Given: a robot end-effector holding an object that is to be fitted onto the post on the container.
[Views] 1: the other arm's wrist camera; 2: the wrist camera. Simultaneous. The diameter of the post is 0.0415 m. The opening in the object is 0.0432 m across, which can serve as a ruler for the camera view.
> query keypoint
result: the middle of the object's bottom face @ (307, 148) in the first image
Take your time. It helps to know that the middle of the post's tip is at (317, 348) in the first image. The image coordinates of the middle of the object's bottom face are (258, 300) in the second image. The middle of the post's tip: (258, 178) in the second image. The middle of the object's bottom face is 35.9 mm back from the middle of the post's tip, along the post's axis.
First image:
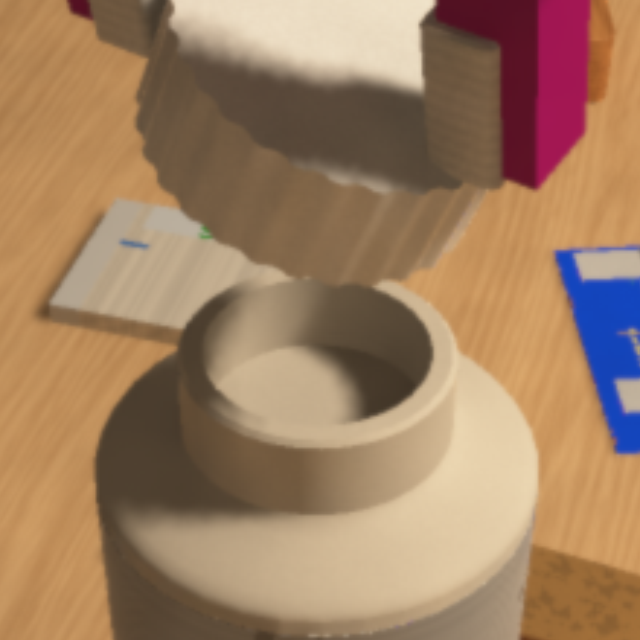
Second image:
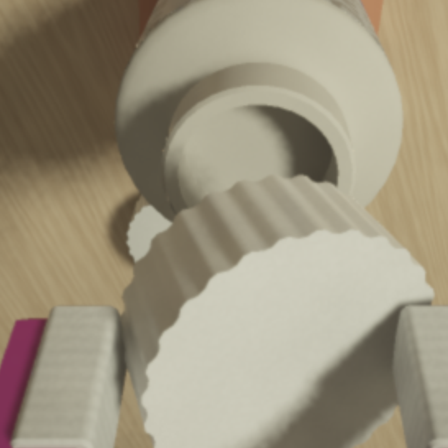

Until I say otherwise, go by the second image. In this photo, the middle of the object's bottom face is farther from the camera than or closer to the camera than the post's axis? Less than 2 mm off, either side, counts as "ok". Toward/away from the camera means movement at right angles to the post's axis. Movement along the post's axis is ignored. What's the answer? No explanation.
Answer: Farther
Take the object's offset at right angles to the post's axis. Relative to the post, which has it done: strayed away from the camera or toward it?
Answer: away
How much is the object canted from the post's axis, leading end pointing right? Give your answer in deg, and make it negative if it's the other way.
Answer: -21
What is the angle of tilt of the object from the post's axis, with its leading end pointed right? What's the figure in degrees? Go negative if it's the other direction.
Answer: -21
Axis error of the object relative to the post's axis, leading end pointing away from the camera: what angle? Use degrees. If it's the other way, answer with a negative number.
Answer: 3
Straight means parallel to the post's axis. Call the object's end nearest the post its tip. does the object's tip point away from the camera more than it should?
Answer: yes
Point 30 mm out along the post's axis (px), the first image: (318, 176)
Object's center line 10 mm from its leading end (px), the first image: (332, 93)
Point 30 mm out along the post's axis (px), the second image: (257, 265)
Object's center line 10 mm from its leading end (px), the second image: (281, 338)
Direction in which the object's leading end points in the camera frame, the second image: [-0.36, -0.41, 0.84]
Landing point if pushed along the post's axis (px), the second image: (259, 189)
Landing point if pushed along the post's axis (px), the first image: (307, 359)
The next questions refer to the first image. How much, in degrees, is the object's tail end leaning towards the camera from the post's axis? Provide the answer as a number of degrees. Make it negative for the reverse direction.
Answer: 11
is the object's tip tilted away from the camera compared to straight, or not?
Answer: yes
